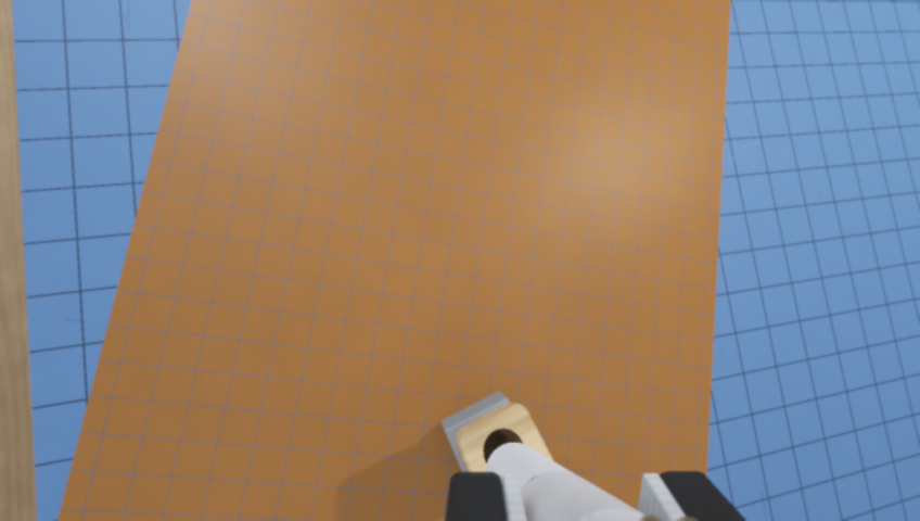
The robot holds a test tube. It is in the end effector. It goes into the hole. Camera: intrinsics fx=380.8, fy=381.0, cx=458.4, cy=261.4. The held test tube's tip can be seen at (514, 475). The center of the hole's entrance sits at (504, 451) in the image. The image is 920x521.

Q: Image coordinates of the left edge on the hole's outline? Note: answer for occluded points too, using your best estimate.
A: (483, 451)
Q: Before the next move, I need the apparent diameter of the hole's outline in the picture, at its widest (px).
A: 47
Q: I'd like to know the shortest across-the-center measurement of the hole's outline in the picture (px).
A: 42
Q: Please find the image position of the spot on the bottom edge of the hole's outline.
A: (505, 475)
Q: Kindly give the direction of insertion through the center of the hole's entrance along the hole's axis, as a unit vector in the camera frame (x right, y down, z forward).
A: [-0.03, 0.41, 0.91]
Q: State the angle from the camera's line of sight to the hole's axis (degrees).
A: 8.2
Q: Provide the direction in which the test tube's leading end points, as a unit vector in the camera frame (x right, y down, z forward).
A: [-0.01, 0.35, 0.94]
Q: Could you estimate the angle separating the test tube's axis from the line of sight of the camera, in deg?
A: 11.9
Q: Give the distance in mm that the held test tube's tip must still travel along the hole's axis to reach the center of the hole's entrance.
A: Can't tell exactly when looking along the axis: probably 46 to 62 mm. A side view would help.
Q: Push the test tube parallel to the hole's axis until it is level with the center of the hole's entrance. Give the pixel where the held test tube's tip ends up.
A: (491, 461)
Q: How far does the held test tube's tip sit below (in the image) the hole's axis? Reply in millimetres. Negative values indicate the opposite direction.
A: 3.0
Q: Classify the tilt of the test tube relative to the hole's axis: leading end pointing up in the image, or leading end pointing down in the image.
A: Up
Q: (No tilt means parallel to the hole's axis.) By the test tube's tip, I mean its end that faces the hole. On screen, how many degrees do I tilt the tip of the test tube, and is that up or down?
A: 3.9°, down
